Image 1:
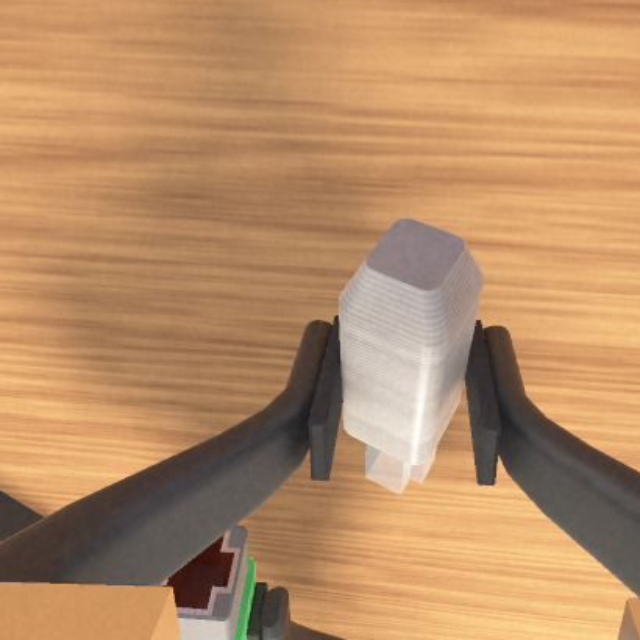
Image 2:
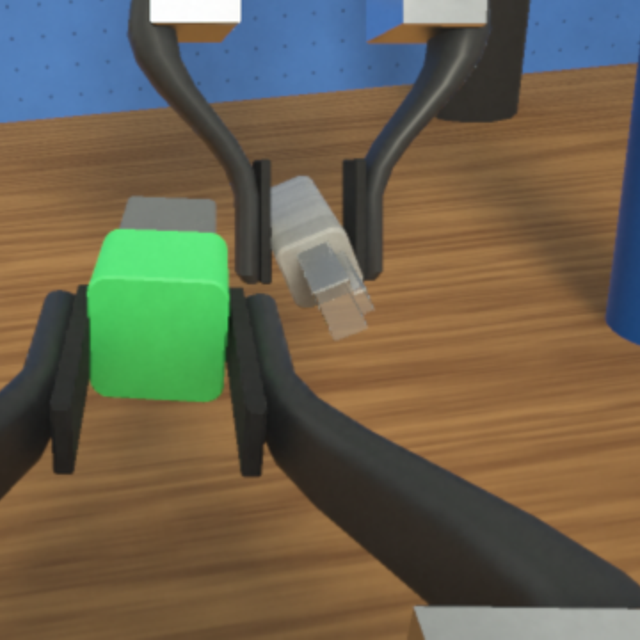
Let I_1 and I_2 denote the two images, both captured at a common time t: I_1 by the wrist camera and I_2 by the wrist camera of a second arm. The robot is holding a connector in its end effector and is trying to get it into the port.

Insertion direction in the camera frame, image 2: [-0.06, 0.39, -0.92]
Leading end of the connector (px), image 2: (341, 311)
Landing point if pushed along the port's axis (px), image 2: (350, 339)
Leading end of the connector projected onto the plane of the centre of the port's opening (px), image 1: (390, 484)

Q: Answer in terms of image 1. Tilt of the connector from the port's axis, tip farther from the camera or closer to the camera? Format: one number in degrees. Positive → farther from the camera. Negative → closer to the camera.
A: 1
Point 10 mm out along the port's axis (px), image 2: (174, 214)
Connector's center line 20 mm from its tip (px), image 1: (404, 392)
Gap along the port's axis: 9.2 mm

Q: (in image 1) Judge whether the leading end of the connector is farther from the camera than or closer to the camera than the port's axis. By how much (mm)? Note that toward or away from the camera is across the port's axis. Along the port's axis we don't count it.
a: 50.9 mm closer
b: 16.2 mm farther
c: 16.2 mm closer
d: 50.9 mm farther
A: b

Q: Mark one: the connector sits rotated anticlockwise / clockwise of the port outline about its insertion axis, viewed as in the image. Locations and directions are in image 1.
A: clockwise
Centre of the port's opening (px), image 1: (194, 566)
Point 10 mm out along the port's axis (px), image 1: (190, 540)

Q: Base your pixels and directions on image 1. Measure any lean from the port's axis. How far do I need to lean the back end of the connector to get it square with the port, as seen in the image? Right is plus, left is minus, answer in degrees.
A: 7°

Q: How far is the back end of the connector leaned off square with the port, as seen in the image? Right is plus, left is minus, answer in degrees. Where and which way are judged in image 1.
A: -7°
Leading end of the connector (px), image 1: (399, 458)
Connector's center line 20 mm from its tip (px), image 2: (314, 258)
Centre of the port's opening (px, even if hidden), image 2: (171, 239)
